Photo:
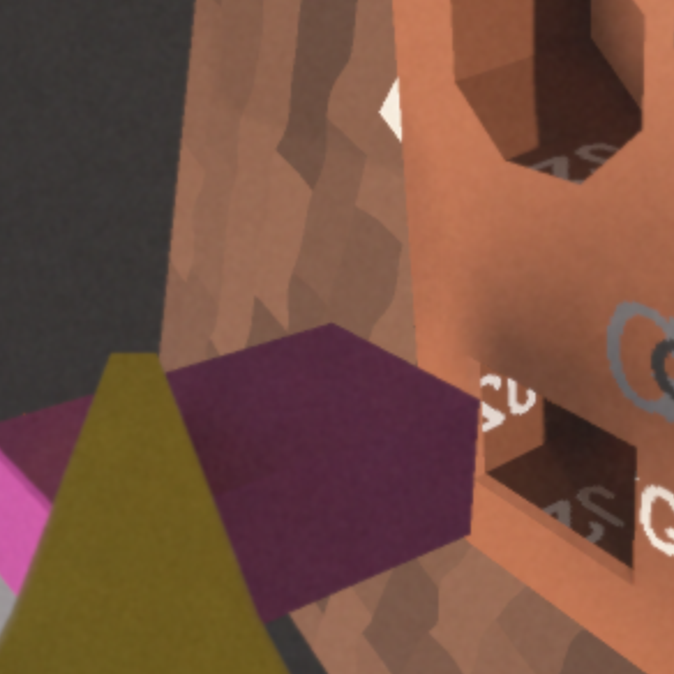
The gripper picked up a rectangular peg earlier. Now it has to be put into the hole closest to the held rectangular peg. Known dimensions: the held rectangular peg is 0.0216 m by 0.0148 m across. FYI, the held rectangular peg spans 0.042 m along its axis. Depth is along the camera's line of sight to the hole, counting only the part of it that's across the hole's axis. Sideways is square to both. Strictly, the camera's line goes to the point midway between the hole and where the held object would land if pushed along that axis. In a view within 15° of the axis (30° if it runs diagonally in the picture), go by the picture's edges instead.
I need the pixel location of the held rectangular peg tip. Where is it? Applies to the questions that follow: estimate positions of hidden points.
(401, 421)
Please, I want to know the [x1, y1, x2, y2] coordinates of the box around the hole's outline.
[473, 365, 628, 574]
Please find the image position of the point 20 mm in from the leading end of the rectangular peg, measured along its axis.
(241, 479)
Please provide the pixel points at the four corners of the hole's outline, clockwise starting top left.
(473, 365), (628, 451), (626, 574), (478, 476)
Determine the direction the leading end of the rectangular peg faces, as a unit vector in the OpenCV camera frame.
[0.87, -0.21, 0.45]
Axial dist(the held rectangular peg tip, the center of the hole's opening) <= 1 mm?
No
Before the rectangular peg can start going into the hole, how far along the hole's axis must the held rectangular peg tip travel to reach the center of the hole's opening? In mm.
15.6 mm
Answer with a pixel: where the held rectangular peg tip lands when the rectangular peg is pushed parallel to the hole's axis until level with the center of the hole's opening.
(517, 368)
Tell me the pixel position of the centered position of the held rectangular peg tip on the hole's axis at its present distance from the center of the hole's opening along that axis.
(432, 521)
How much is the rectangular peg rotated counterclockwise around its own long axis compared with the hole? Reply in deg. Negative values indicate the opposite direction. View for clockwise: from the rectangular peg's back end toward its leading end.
0
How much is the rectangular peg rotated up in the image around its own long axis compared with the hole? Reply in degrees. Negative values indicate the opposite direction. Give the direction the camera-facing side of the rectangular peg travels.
0
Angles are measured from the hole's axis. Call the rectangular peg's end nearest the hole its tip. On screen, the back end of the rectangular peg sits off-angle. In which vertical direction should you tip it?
Down
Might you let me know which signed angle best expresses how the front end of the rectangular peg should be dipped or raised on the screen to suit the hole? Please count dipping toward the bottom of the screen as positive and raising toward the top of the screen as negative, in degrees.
-3°
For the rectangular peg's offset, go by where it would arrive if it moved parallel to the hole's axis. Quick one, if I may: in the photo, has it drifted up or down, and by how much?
Up, 10.3 mm
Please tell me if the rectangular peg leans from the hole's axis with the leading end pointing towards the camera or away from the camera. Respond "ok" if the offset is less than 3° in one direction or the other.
Away
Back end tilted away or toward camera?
toward
